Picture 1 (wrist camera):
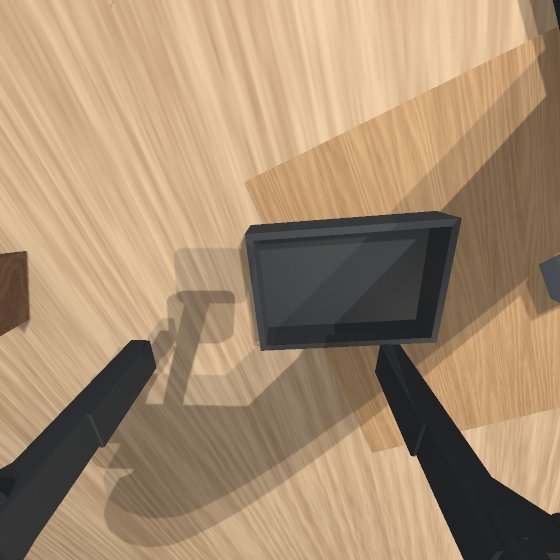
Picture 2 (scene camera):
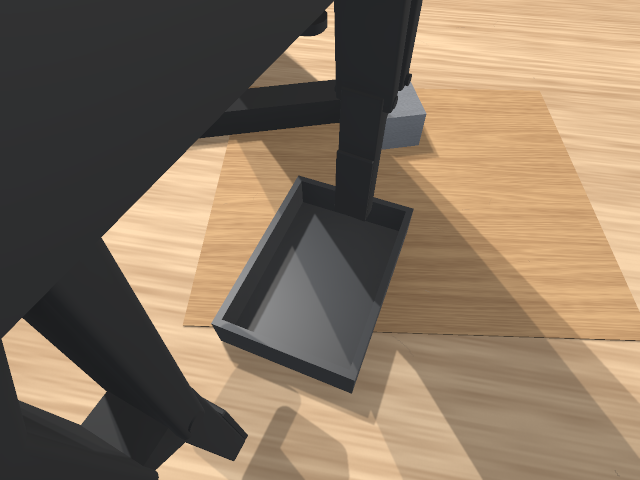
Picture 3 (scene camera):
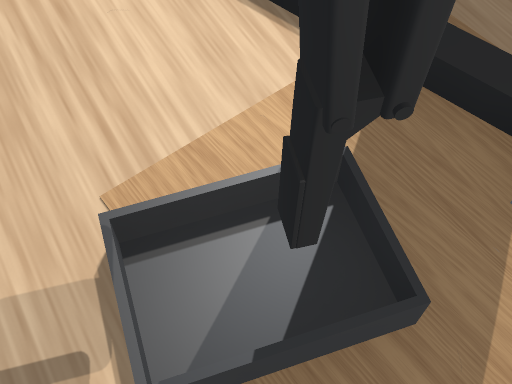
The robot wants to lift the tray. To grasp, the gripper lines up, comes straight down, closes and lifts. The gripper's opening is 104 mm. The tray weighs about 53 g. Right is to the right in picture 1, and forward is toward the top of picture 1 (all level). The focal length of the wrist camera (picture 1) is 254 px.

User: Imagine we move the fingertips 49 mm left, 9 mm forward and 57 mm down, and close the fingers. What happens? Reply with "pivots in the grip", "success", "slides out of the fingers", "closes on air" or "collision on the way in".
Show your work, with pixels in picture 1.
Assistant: Open fingertips: (120, 285) and (276, 286)
Their height above the table: 9 mm
Way in: clear.
The fingers overlap it by 15 mm from their tips.
Width at the pads: 3 mm
Once gripped, the pads press on it head-on.
Weight: about 53 g
Center of mass: (343, 281), 55 mm horizontally from the middle of where it's gripped
The pads can hold that.
Answer: success
